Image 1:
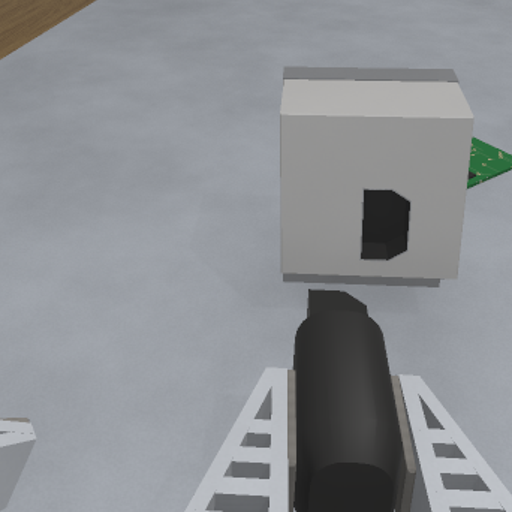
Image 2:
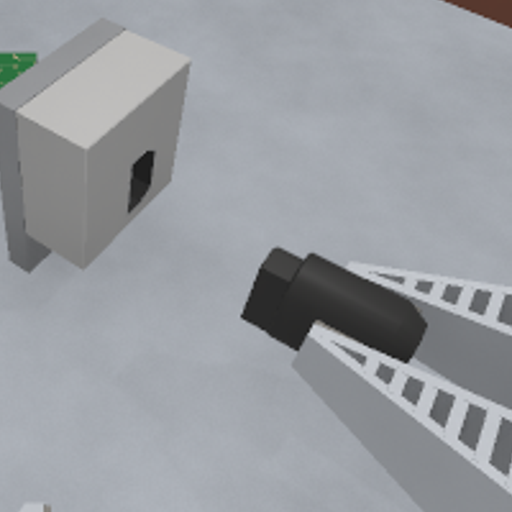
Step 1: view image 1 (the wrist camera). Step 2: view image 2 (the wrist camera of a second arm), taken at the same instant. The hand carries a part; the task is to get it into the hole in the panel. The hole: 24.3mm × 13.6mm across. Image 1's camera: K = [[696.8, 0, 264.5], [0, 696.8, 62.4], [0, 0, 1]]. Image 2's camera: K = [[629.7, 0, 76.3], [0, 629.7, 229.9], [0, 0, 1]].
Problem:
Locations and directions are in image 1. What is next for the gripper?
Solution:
Swing the part's back end 2.2 degrees to the left, pivoting on its tip. Roll it 2.8 degrees anticlockwise, as seen from its back end. Shift the part 16 mm to the right and 7 mm further from the camera. Then guide it straight in.
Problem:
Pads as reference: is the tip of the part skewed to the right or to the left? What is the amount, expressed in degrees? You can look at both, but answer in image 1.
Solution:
0.0 degrees
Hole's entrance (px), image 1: (385, 225)
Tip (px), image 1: (334, 333)
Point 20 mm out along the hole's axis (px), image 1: (392, 267)
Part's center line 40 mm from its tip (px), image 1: (348, 498)
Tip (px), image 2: (259, 278)
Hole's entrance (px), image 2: (141, 179)
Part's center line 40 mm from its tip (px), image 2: (399, 352)
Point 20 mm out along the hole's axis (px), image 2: (191, 207)
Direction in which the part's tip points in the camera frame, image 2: [-0.81, -0.45, 0.38]
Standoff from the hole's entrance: 52 mm
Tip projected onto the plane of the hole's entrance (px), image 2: (113, 196)
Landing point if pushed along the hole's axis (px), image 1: (330, 208)
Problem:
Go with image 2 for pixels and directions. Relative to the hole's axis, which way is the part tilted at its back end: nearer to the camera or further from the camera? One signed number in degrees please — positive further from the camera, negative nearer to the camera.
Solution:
1.4
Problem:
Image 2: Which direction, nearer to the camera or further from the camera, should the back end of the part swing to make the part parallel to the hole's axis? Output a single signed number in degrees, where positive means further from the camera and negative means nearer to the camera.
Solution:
-1.4
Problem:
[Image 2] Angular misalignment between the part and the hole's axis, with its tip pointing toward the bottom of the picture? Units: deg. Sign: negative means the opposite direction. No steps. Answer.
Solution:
1.7
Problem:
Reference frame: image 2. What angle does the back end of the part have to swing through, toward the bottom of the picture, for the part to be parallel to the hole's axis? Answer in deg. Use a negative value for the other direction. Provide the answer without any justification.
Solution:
1.7
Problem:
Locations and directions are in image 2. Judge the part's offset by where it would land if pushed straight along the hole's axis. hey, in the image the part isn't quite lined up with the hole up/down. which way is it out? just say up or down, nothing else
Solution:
down
